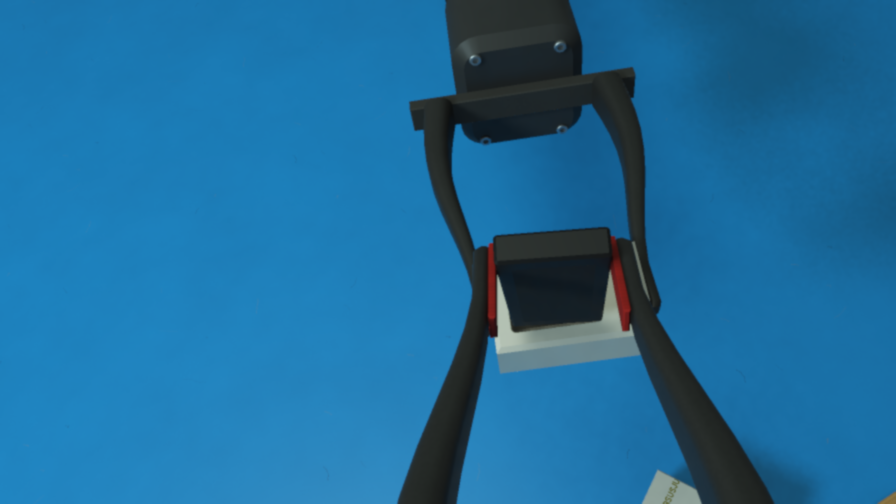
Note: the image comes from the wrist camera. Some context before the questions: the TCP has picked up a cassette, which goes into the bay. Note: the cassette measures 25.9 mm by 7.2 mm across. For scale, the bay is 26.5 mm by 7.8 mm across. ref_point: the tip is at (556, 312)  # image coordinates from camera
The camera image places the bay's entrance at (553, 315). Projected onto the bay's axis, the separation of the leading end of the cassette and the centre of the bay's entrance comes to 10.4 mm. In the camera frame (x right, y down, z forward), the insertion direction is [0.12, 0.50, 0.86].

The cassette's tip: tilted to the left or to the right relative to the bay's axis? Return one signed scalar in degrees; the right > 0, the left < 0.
1

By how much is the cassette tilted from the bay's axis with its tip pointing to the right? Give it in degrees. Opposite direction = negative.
1

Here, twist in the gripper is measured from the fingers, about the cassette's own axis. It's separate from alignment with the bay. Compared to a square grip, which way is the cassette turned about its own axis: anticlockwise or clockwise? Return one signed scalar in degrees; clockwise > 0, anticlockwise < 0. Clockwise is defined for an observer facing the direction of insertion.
0

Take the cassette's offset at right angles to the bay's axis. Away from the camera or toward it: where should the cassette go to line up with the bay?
Away from it

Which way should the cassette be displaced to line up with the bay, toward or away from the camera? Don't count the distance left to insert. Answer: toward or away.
away

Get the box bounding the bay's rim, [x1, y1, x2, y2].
[508, 298, 599, 332]

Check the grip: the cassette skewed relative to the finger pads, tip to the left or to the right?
Right

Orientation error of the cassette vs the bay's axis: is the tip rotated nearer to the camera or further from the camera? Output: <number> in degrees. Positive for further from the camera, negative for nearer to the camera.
10

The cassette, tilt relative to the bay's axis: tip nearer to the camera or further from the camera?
Further

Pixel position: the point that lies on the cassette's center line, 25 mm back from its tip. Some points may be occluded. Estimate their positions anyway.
(554, 287)

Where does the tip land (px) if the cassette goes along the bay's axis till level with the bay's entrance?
(556, 327)

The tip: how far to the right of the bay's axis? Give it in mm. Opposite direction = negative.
1

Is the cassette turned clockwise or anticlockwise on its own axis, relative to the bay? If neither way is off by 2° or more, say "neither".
Clockwise
